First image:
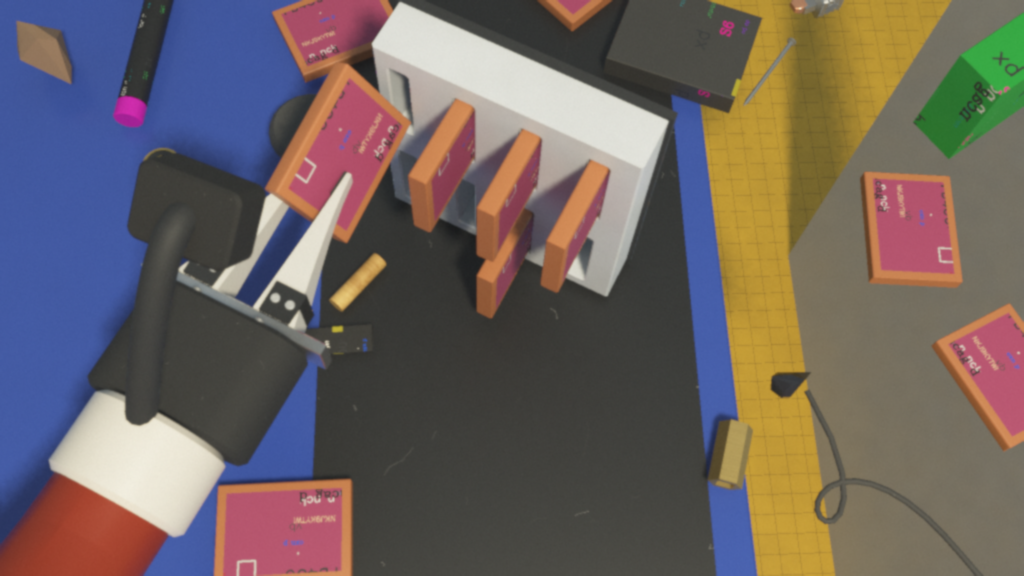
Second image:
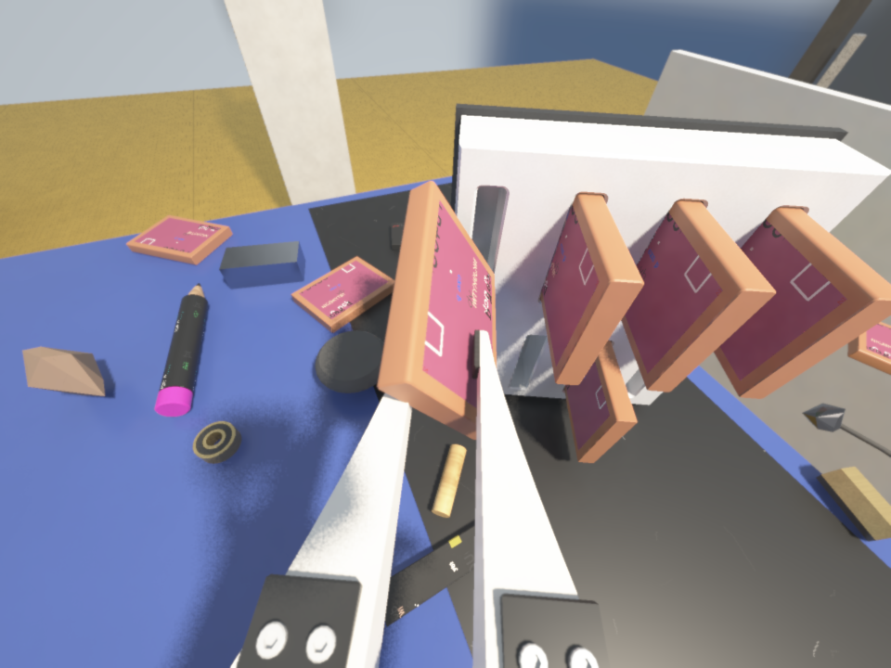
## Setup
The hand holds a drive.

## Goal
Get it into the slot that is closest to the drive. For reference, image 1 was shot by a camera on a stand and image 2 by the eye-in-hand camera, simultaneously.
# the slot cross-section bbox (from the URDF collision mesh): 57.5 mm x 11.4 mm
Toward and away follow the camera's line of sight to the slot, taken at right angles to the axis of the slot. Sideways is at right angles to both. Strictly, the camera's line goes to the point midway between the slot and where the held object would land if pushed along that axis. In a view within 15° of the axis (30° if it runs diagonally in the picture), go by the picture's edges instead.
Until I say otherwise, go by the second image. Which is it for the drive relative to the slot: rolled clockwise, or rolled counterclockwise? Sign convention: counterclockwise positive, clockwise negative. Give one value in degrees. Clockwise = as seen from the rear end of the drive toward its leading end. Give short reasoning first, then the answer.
Across its leading end, its midline runs from (447, 242) to (468, 235)
Matched to the slot, that would run from (446, 238) to (469, 239)
So it's rolled about 31° counterclockwise
=> 31
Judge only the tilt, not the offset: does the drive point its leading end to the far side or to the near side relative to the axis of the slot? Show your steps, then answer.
If it were straight, the drive would be seen about 34° from end-on
It's seen about 44° from end-on
Its rear end leans 44 - 34 = 10° to the far side, so its leading end points to the near side
=> Near side
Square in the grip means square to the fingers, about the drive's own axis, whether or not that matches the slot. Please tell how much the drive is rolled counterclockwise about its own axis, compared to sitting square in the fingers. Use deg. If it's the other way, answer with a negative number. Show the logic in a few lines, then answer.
Across its leading end, its midline runs from (447, 242) to (468, 235)
Square in the fingers, that would run from (446, 238) to (469, 239)
So it's rolled about 31° counterclockwise
=> 31
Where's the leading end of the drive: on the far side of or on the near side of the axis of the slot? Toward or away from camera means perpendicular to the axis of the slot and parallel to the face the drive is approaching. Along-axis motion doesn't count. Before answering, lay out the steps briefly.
The second image: leading end at (457, 238), slot at (483, 251)
The first image: leading end at (374, 93), slot at (401, 103)
Let g be the gap along the axis, d the offset away from the second image's camera, and s the offset to the right in the second image
s ≈ -11.0 mm
In the second image it looks -5.4 mm out along the axis: 0.59 g + 0.81 d + 0.05 s = -5.4
In the first image it looks 3.2 mm out along the axis: 0.9 g + 0.4 d - 0.18 s = 3.2
Solving: g = 5.9 mm, d = -10.3 mm
=> Near side
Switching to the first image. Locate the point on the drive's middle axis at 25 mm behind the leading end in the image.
(352, 134)
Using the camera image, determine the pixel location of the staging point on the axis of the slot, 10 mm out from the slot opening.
(391, 117)
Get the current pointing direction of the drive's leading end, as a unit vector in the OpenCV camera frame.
[0.44, -0.88, 0.19]
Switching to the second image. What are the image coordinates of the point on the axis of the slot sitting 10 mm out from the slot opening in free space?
(483, 265)
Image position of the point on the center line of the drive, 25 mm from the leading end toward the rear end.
(455, 287)
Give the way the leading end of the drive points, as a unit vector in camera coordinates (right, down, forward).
[0.06, -0.86, 0.50]
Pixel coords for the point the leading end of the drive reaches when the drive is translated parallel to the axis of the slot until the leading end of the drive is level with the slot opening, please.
(458, 230)
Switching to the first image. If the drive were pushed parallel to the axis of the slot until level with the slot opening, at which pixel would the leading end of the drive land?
(380, 84)
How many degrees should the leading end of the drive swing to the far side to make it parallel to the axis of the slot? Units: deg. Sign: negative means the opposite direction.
9
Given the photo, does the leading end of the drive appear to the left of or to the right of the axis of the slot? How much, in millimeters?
14.3 mm left
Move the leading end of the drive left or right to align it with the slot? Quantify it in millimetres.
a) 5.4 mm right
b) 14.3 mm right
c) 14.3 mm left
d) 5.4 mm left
b
